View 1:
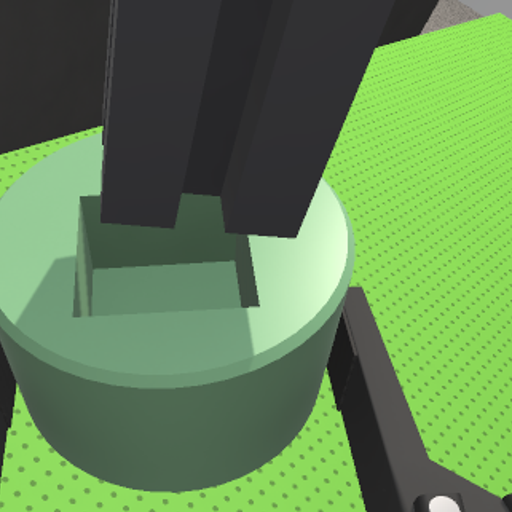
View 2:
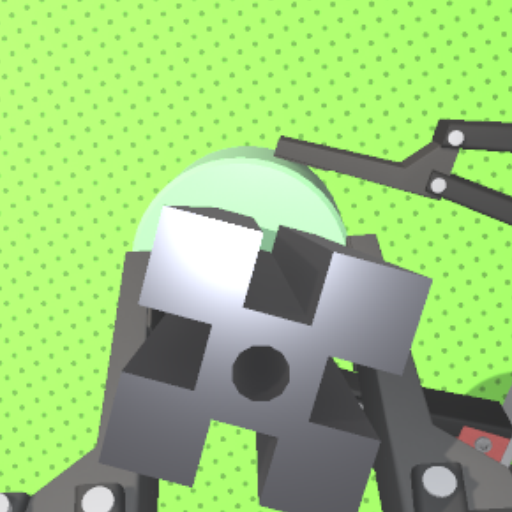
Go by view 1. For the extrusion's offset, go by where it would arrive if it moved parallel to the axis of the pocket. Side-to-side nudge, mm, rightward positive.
-5.7 mm

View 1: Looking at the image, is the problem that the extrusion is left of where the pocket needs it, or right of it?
It's right of it.

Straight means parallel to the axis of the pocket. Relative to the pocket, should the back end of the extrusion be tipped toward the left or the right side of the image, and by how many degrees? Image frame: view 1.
Toward the left side, 11 degrees

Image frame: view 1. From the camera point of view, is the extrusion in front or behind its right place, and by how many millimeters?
Behind, 1.9 mm

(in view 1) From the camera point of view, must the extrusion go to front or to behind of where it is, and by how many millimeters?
To front, 1.9 mm

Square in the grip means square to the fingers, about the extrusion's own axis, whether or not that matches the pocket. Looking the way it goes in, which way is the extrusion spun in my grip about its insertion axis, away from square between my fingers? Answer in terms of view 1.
Clockwise

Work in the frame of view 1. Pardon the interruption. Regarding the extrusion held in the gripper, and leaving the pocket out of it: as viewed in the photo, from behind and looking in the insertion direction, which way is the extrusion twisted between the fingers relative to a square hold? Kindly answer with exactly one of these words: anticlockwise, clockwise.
clockwise

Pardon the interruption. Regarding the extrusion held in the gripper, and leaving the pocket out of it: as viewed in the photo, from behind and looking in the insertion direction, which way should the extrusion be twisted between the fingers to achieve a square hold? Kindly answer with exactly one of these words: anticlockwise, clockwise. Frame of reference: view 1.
anticlockwise
